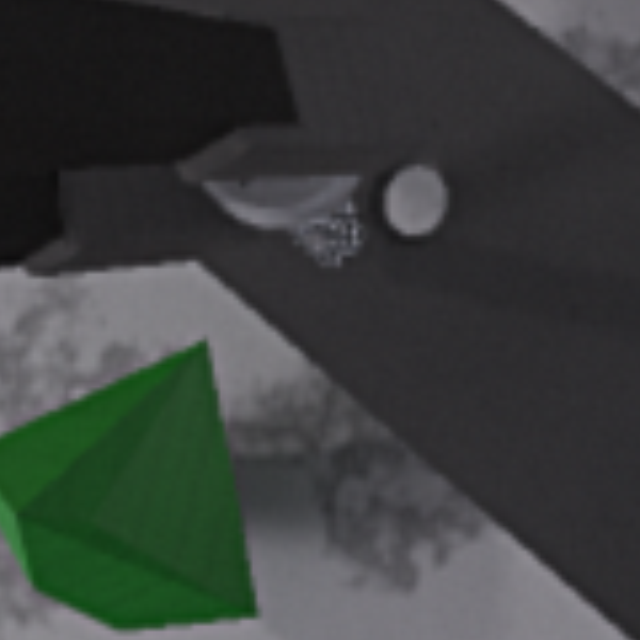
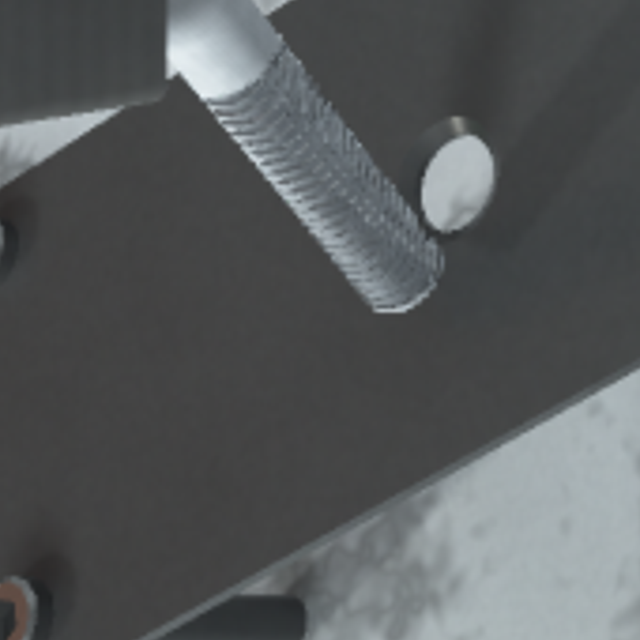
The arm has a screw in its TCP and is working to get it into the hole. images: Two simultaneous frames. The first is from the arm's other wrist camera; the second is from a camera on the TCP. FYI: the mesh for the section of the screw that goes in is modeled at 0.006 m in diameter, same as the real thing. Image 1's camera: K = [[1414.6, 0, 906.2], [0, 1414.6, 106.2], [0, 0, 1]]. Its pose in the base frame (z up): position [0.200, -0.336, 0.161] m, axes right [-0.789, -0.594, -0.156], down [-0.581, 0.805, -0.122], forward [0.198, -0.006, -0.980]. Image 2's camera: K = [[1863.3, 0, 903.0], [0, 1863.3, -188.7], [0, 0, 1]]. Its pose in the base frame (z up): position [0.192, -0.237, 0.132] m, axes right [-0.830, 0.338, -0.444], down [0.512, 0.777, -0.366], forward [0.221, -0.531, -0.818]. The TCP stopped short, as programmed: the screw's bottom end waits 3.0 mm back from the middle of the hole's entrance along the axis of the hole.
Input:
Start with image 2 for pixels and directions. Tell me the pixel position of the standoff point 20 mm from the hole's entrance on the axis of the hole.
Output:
(242,115)

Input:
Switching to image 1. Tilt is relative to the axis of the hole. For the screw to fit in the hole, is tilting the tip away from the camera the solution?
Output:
No

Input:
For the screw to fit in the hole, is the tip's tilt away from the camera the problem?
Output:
Yes

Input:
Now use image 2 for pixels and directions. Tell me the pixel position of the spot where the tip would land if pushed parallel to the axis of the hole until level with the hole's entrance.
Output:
(434,285)

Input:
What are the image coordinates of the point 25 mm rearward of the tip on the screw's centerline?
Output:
(216,36)

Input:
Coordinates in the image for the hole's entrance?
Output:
(446,179)

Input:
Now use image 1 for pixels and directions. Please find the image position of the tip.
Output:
(333,235)

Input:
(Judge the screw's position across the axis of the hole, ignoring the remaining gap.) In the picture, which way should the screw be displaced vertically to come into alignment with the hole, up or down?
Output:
Up

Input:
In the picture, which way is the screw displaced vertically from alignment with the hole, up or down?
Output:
Down

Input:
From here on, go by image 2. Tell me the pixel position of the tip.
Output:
(406,278)

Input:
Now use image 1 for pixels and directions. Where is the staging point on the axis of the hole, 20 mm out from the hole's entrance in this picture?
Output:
(296,186)

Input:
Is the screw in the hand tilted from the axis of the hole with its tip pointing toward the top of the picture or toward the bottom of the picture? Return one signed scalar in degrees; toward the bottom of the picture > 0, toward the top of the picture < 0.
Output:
10

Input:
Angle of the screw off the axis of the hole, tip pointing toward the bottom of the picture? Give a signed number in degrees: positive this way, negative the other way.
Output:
10

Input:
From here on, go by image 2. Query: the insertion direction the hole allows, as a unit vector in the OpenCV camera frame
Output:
[0.44, 0.37, 0.82]

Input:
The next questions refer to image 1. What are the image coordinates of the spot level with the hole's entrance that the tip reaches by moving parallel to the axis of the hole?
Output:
(349,236)

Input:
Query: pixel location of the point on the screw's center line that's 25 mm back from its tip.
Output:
(304,187)

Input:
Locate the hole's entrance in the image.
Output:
(410,199)

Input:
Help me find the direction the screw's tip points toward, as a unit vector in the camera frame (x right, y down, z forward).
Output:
[-0.28, 0.25, 0.93]

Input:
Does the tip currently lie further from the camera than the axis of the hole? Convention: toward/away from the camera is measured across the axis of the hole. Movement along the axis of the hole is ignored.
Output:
Yes

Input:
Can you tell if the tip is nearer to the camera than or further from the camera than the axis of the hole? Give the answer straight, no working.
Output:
Further
